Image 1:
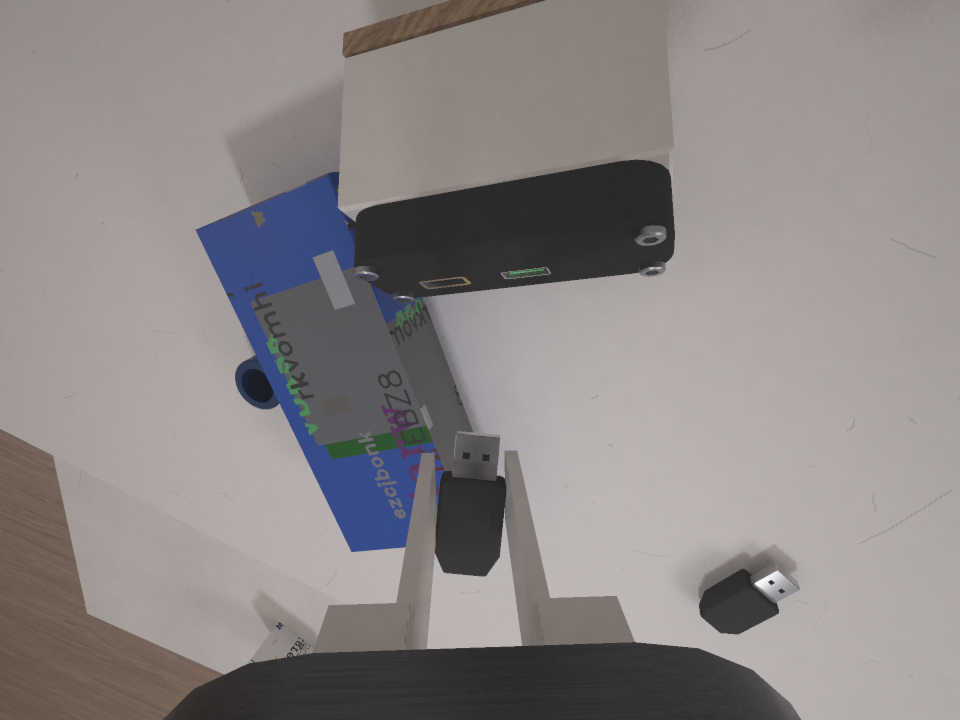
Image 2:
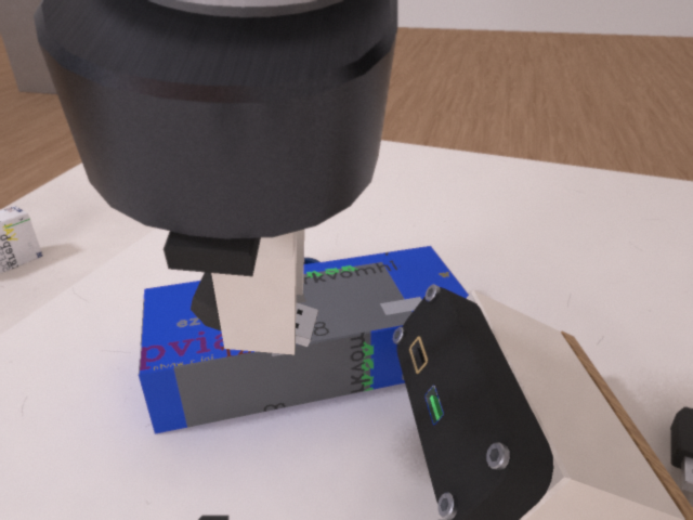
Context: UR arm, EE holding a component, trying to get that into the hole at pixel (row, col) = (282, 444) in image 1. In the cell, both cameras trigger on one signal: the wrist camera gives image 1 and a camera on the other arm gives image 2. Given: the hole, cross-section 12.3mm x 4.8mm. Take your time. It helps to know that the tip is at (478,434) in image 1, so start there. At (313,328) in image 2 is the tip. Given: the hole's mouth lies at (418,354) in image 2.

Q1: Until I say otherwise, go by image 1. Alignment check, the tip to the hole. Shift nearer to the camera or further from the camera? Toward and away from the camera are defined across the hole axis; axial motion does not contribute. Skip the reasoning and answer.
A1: further
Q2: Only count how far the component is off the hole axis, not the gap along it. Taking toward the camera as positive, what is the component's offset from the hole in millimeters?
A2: 4.4 mm
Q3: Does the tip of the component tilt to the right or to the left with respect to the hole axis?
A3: right
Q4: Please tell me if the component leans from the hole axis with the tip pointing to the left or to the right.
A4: right
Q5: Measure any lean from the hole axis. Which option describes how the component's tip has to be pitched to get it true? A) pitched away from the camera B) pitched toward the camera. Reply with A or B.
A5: A
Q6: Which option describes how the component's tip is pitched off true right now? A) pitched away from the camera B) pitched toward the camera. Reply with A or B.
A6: B
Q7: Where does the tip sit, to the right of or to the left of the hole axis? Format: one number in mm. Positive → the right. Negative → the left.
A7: 9.5
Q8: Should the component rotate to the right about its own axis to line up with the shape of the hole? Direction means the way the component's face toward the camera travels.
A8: no
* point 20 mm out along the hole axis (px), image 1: (444,349)
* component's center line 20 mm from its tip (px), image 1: (471,506)
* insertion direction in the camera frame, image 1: [0.00, -0.99, 0.17]
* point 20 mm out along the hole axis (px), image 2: (371,335)
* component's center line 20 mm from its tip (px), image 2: (252,308)
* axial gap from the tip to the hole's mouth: 44.2 mm
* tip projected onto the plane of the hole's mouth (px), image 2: (425,373)
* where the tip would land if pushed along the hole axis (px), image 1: (477,278)
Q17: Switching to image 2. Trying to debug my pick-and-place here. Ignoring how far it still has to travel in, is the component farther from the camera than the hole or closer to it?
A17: Closer
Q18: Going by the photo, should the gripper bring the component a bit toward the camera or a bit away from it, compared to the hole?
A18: A bit away from the camera, 9.2 mm.
